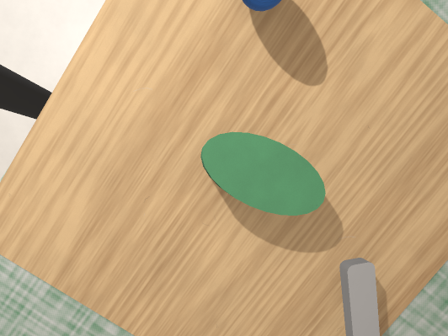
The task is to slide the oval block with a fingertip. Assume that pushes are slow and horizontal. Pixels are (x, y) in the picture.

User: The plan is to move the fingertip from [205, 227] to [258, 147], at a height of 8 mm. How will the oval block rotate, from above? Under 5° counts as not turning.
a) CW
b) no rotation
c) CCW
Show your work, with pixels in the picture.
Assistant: In the picture, it goes mostly up.
The center of mass is at [261, 174].
The push's line passes left of the center of mass.
Pushing up, left of the center of mass, turns it clockwise.
Answer: a
